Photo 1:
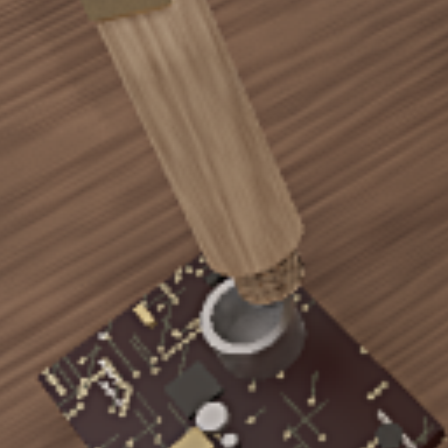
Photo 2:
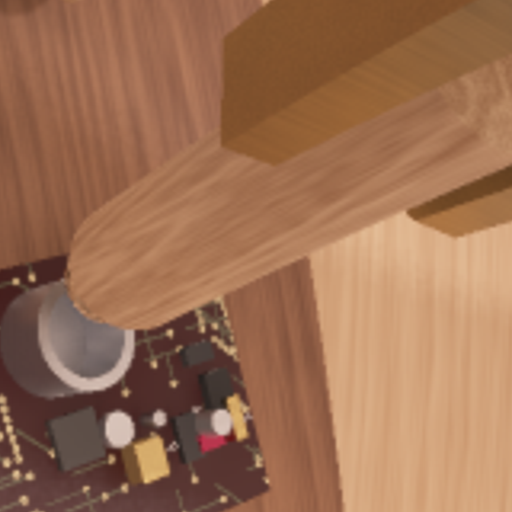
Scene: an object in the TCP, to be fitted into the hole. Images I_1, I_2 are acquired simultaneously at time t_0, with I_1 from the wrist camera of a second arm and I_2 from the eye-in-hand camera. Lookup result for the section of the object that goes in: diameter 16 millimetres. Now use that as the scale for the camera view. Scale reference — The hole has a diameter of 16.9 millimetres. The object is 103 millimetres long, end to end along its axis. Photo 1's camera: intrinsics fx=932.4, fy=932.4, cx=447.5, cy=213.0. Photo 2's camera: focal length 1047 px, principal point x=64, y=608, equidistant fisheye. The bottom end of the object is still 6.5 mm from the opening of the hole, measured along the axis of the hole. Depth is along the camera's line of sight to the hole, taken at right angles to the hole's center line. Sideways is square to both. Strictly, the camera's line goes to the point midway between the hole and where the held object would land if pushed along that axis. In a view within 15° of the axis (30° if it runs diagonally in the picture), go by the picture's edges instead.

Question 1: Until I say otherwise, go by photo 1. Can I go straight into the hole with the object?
Not yet. Swing the object's rear end 15° closer to the camera, pivoting on its tip. Shift the object 8.3 mm left. Then guide it straight in.
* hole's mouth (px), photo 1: x=246, y=312
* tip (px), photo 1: x=272, y=281
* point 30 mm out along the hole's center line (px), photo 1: x=206, y=240
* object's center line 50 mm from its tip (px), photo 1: x=190, y=98
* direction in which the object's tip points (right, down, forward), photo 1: [0.20, 0.75, 0.63]
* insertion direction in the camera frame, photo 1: [0.10, 0.58, 0.81]
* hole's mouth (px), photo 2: x=87, y=332
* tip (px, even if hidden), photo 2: x=105, y=282
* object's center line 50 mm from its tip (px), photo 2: x=236, y=205
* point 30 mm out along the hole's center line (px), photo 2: x=196, y=307
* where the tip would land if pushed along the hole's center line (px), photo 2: x=84, y=288
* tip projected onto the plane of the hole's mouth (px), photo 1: x=279, y=295
